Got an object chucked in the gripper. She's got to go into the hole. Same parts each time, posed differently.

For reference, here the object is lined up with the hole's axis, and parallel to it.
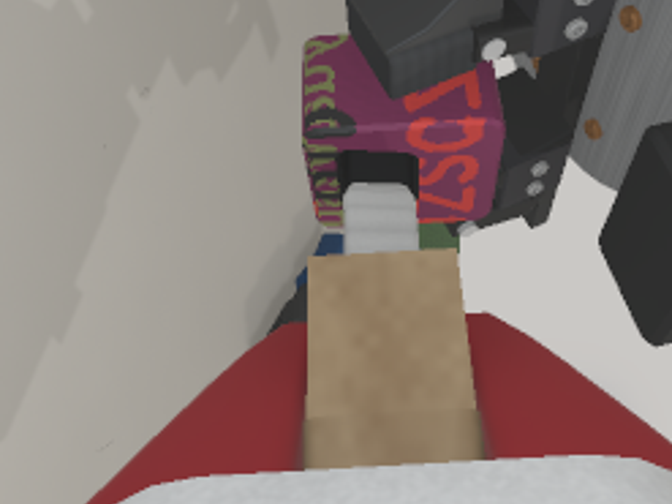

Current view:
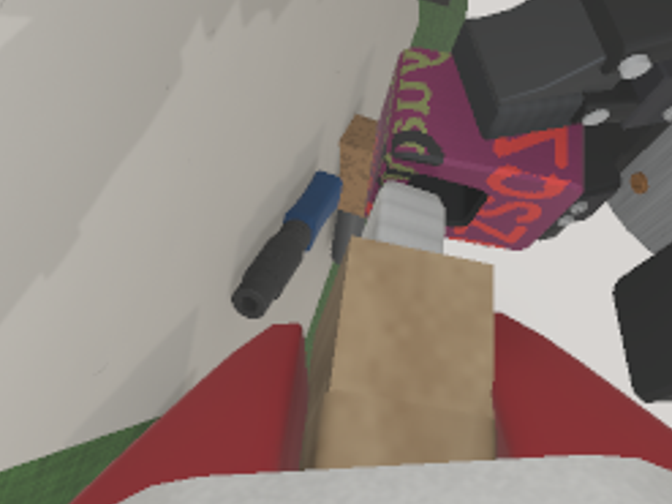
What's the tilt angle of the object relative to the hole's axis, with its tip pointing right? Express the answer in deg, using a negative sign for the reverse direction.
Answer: -2
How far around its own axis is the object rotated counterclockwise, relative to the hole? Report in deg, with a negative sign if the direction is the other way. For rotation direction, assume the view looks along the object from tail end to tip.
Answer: -3
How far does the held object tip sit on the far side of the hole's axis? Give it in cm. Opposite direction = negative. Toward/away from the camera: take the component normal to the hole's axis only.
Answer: -0.2
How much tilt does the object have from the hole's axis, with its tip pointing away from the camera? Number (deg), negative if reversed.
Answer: +11
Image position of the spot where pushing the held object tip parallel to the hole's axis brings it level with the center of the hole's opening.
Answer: [405, 195]

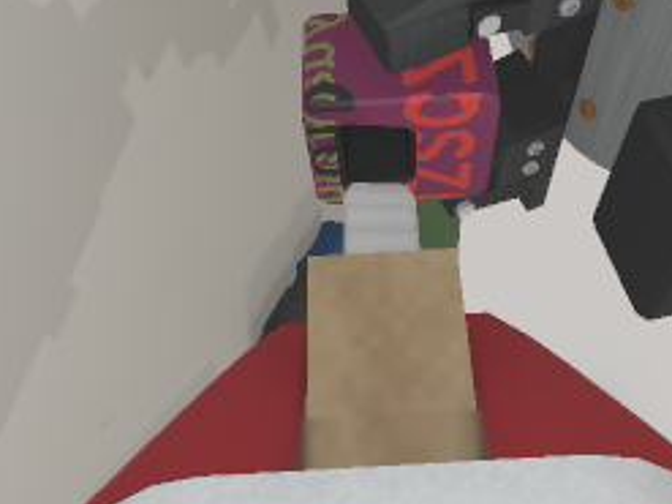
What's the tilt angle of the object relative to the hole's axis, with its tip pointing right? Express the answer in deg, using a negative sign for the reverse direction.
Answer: 0
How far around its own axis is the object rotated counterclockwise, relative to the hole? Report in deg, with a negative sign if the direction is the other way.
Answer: 0
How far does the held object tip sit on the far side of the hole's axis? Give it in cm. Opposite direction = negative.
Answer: 0.0
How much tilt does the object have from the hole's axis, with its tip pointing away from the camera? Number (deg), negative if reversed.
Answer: 0
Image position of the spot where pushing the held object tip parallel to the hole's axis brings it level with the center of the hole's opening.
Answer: [377, 158]

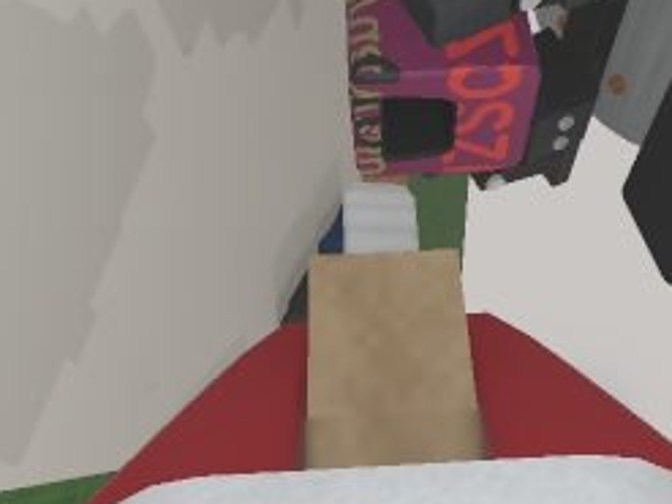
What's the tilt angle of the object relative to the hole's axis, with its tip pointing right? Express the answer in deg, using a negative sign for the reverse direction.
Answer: 0
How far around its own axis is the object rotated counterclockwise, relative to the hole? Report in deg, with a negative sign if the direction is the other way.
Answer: -1
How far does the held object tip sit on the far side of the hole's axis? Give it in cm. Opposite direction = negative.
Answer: -0.1
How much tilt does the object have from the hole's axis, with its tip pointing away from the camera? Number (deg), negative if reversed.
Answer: +1
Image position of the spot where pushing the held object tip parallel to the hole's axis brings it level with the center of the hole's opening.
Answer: [374, 129]

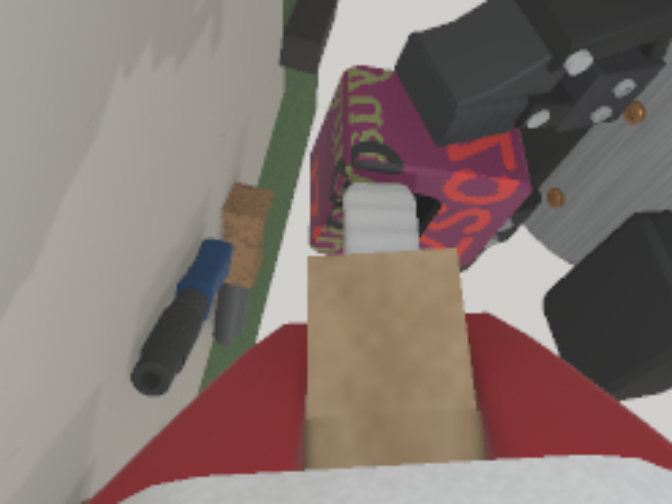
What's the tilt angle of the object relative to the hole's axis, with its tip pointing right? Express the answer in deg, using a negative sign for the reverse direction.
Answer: 0
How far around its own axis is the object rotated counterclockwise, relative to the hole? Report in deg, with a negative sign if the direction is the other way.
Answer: +19
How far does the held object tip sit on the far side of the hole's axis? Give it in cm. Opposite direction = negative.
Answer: -0.6
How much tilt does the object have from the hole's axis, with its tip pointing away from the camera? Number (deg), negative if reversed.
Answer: 0
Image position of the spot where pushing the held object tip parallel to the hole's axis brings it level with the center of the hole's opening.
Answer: [379, 205]

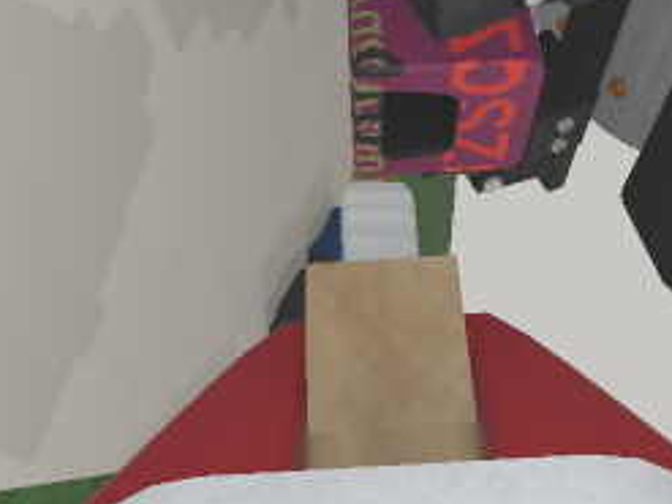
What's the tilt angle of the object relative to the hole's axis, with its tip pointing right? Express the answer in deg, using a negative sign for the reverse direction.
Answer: 0
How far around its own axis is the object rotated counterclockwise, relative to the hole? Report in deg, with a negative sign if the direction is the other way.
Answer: +2
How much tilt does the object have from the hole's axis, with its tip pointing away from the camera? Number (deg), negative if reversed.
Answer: -4
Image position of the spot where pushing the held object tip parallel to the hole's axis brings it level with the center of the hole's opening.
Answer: [373, 129]
